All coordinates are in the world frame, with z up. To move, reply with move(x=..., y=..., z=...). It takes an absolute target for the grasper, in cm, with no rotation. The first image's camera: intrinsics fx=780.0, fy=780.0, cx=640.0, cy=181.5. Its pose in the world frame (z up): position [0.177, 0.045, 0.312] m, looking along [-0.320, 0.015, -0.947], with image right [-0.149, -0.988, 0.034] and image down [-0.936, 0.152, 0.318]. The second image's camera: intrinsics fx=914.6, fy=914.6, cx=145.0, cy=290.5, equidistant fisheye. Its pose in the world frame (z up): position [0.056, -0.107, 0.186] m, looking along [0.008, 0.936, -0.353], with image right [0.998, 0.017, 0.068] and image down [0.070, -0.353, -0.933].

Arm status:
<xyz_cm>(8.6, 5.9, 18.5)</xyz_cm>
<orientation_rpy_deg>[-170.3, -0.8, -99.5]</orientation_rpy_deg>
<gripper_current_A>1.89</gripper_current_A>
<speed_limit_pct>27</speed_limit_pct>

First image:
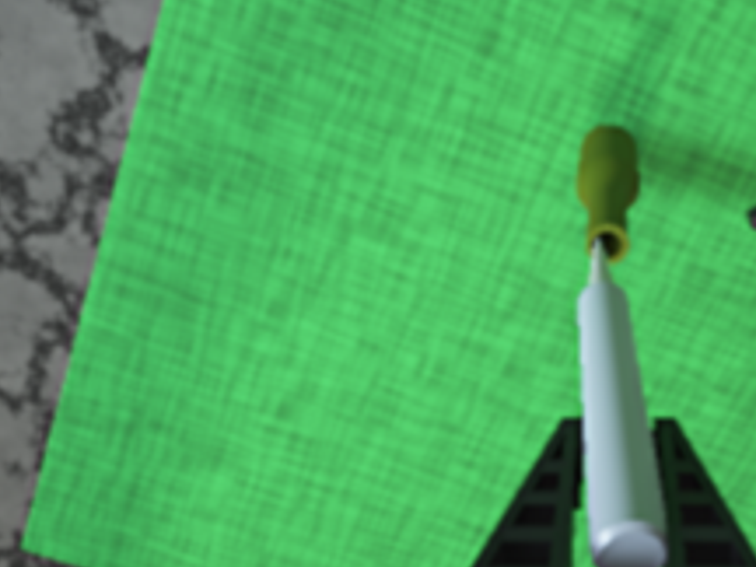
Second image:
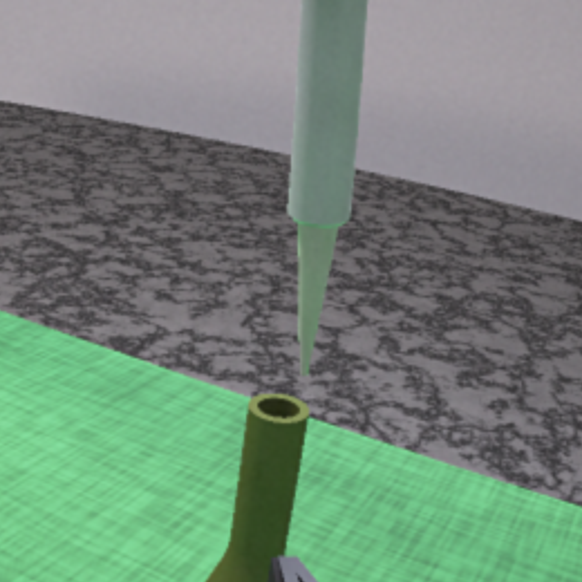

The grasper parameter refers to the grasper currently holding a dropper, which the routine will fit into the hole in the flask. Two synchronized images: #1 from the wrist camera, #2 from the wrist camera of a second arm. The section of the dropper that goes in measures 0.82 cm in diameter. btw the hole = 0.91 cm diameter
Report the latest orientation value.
[-170.3, -0.8, -99.5]

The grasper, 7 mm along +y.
move(x=8.6, y=6.6, z=18.5)

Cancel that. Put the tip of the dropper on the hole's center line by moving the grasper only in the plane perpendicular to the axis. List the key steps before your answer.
Now at (8.6, 5.9, 18.5)
Move by (-0.5, -0.2, 0.0)
x: 8.6 - 0.5 = 8.1
y: 5.9 - 0.2 = 5.7
z: 18.5 + 0.0 = 18.5
Answer: move(x=8.1, y=5.7, z=18.5)
